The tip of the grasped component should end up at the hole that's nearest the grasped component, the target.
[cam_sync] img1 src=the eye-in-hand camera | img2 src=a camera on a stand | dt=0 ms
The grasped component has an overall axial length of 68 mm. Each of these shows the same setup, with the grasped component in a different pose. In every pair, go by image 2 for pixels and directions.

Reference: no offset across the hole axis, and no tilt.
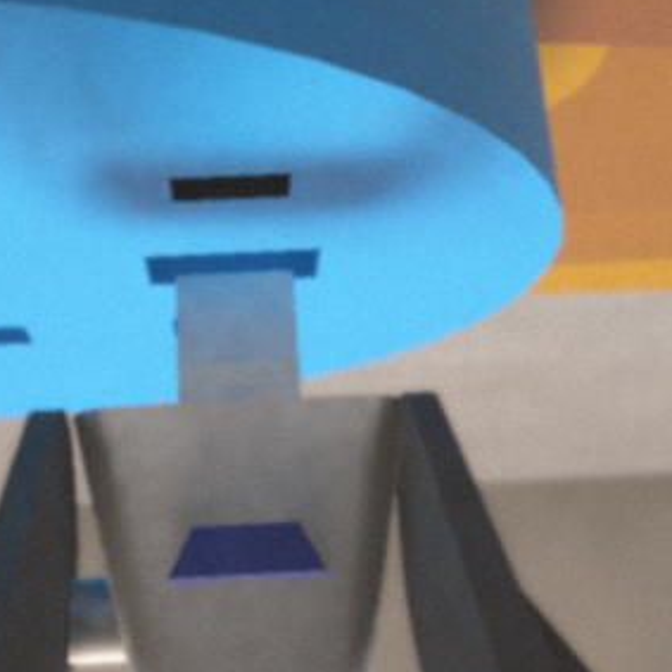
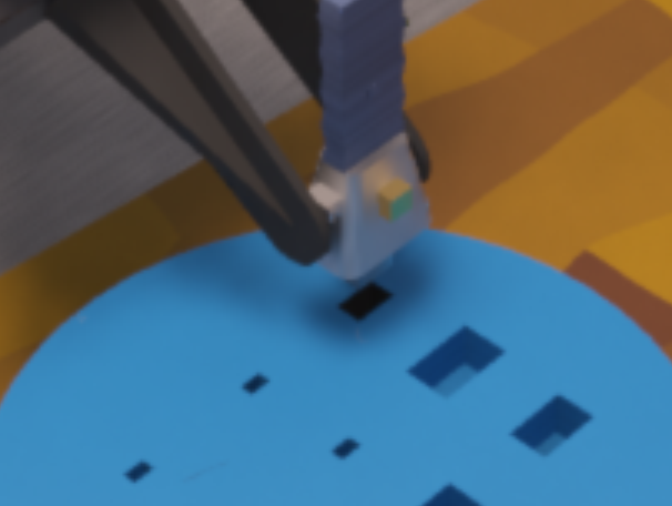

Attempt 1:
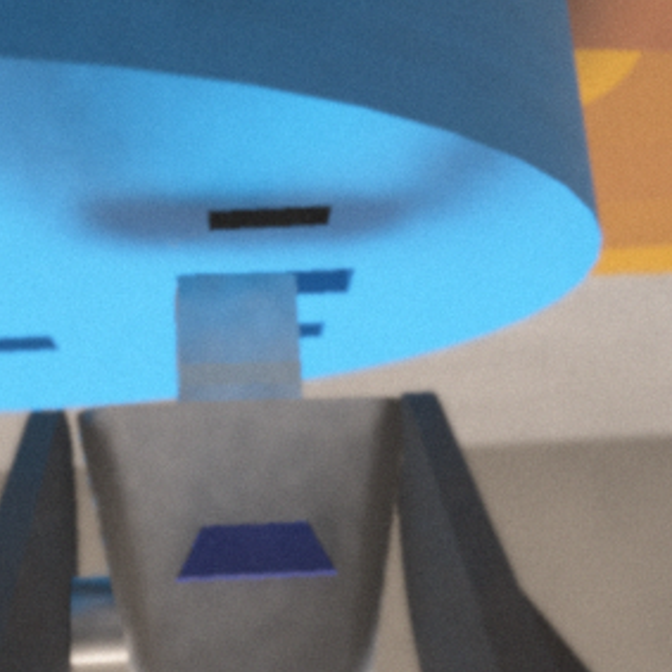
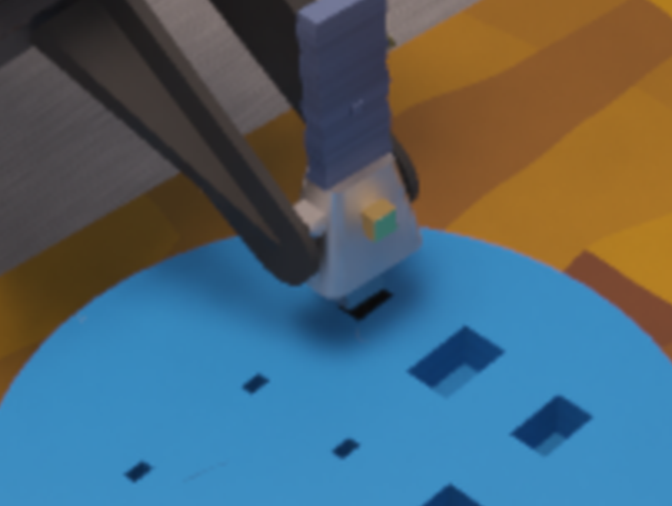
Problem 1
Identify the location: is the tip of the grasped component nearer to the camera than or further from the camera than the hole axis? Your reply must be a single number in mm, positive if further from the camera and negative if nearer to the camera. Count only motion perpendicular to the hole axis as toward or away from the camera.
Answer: -3
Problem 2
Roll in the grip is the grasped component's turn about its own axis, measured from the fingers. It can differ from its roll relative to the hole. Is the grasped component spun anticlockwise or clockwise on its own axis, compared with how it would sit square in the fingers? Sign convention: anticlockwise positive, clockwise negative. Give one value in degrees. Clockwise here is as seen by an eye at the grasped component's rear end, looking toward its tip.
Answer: -5.2
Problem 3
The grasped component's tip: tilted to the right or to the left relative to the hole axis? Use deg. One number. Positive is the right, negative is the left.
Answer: 1.6
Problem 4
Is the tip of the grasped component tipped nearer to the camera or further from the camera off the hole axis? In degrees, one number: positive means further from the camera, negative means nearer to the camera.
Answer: -1.5

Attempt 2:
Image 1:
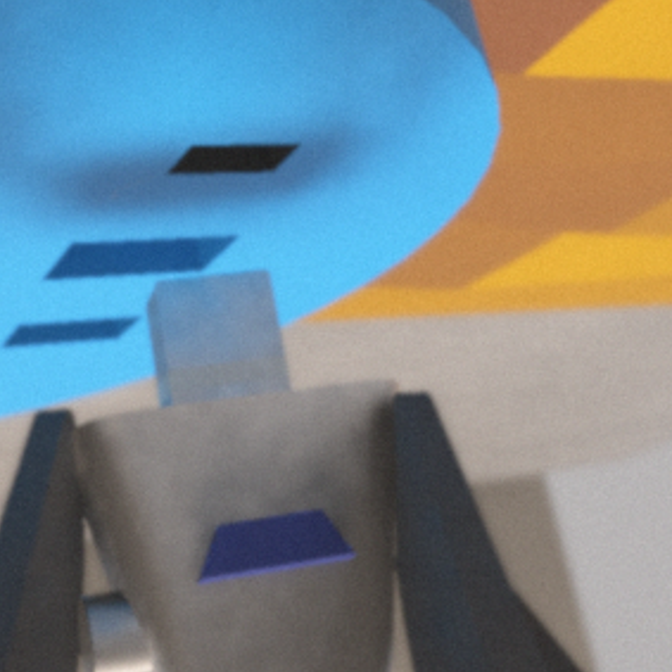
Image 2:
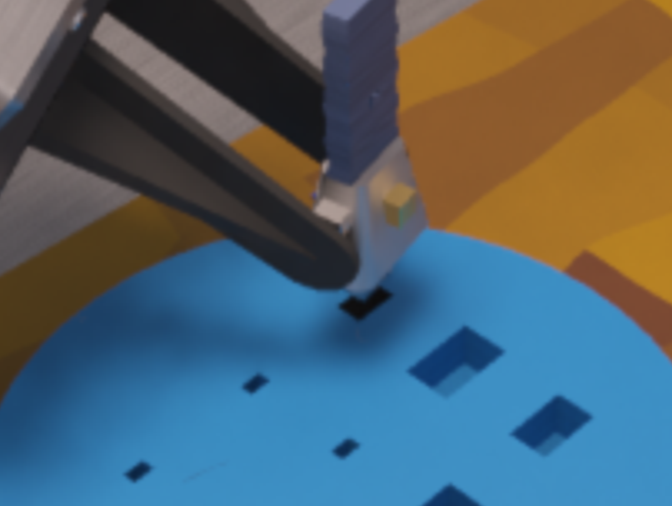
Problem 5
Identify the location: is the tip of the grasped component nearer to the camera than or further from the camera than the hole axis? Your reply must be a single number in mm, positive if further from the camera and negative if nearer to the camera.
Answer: -4
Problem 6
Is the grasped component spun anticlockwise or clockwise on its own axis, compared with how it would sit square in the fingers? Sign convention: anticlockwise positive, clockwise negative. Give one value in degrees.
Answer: -11.8
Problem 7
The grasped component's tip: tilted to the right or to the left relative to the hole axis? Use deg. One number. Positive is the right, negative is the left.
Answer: 0.5
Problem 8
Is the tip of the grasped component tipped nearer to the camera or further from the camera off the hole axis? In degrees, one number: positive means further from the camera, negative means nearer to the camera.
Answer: 0.6

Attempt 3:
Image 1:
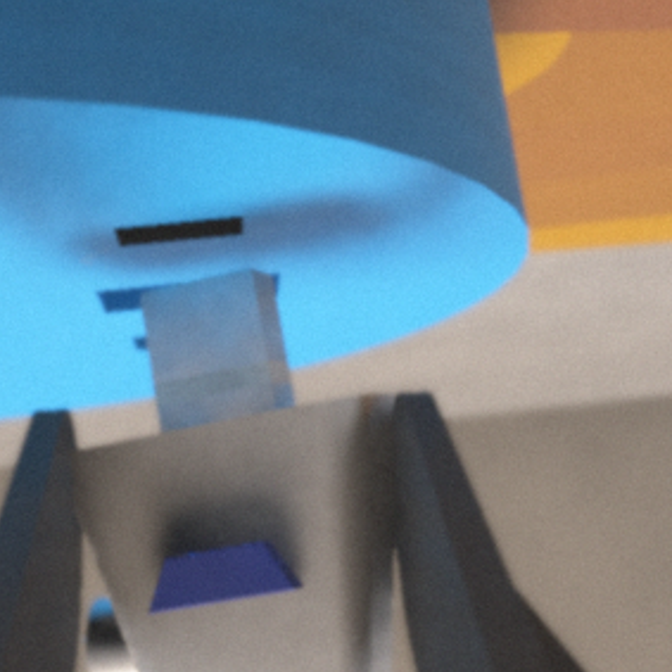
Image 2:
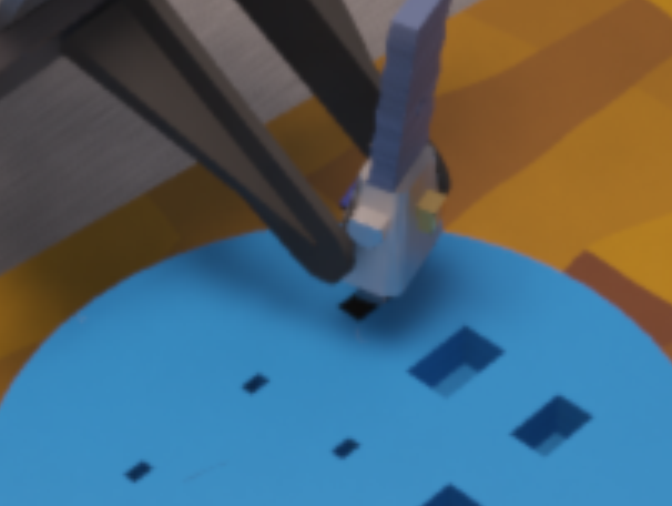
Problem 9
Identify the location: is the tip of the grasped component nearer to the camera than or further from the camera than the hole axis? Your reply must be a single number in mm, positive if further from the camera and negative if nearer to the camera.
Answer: 0
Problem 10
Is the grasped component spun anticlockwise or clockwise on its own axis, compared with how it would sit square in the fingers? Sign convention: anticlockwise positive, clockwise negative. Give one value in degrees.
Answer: 18.6
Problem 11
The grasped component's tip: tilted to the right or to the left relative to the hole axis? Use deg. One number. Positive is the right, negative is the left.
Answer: -6.4
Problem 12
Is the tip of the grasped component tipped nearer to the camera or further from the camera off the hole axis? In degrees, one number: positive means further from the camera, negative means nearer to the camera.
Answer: 0.0

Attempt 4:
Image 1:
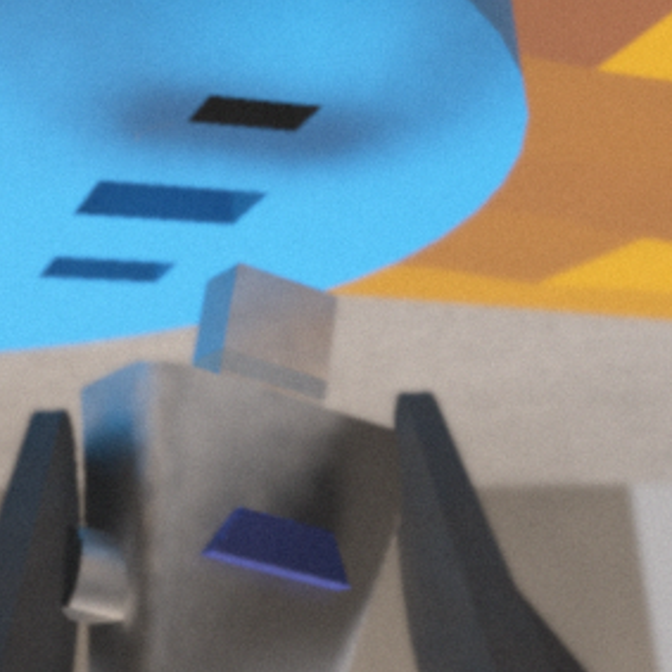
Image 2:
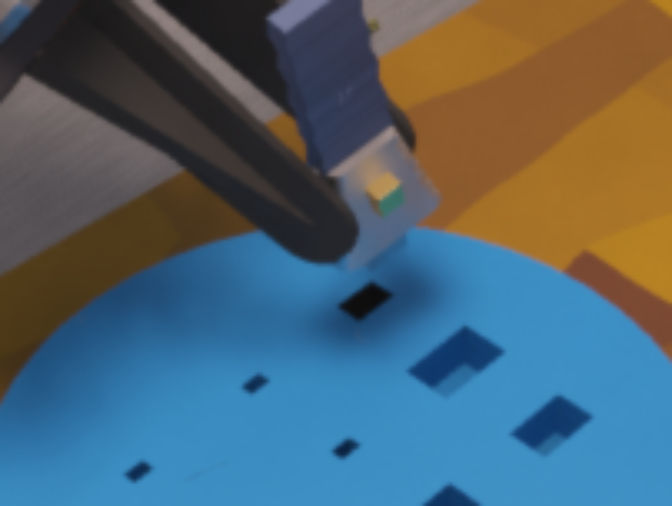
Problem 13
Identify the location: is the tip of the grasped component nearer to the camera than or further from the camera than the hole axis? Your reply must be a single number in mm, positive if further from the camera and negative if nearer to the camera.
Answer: 0
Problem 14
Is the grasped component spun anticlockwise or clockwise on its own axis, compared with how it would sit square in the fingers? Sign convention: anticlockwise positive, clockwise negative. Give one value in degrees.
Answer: -28.6
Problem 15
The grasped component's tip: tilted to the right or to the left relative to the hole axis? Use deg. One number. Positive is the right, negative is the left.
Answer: 9.5
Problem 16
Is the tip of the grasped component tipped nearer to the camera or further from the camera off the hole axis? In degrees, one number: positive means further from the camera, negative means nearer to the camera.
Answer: 8.4
